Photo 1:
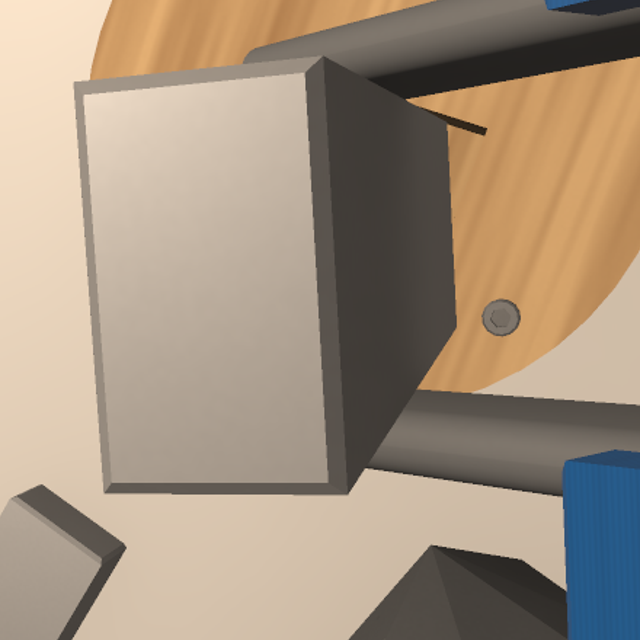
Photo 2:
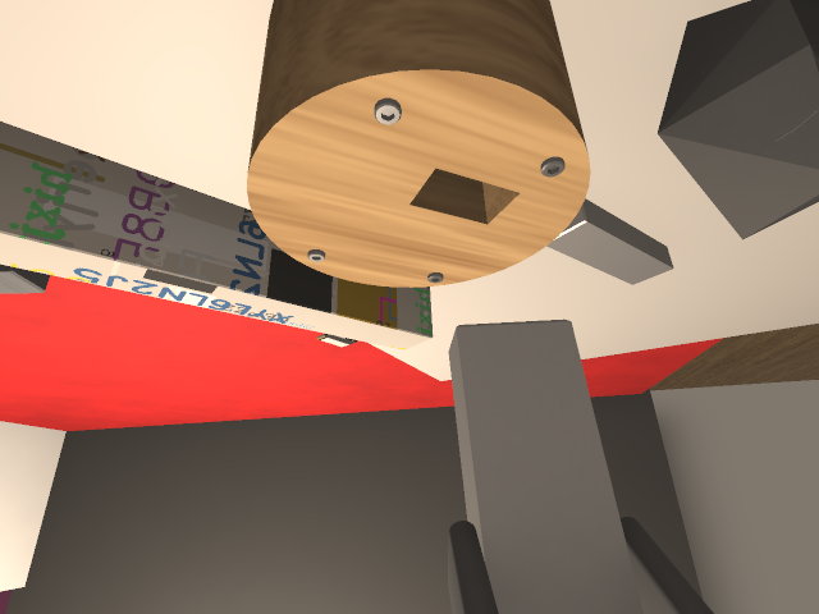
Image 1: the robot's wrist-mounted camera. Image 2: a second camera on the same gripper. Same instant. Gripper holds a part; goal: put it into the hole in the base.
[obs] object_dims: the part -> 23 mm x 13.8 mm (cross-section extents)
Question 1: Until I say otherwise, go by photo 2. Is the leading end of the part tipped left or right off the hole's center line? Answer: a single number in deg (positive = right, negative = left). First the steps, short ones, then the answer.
Leading end at [505, 333]
30 mm back along its center line: [532, 485]
If it were straight, that would be at [525, 486]
The difference has a component of 6.8 px right
At about 5.61 px/mm, that's 6.8 / 5.61 = 1.2 mm
Its back end leans asin(1.2 / 30) = 2° that way, so its leading end points left
=> -2
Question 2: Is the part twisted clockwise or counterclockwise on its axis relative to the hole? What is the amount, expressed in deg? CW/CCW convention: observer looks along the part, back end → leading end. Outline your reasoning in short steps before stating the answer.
Across its leading end, its midline runs from [455, 336] to [554, 331]
Matched to the hole, that would run from [462, 328] to [545, 338]
So it's rolled about 23° counterclockwise
=> 23° counterclockwise
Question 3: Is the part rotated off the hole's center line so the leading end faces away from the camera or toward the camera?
Away
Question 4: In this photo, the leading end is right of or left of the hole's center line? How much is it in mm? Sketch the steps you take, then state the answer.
Leading end at [505, 333], hole at [464, 199]
Gap along the axis ≈ 37.4 mm
Pushed straight in, it lands at [487, 190]
Its miss has a component of 23.8 px right
Scale that way ≈ 4.11 px/mm
Offset = 23.8 / 4.11 = 5.8 mm
=> 5.8 mm right
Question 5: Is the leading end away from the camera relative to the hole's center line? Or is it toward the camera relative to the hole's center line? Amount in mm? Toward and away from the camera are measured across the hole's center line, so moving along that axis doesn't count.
1.9 mm toward
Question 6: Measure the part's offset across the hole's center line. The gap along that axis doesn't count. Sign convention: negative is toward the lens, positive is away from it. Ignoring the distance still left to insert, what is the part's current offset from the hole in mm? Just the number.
-1.9
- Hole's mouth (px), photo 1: [409, 192]
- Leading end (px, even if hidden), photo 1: [391, 229]
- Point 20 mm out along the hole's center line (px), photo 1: [385, 189]
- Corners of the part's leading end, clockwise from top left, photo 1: [333, 139], [440, 130], [449, 319], [343, 323]
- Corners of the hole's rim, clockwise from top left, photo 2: [435, 168], [520, 193], [487, 224], [409, 204]
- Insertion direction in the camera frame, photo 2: [-0.03, -0.92, 0.39]
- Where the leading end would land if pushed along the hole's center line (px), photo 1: [433, 227]
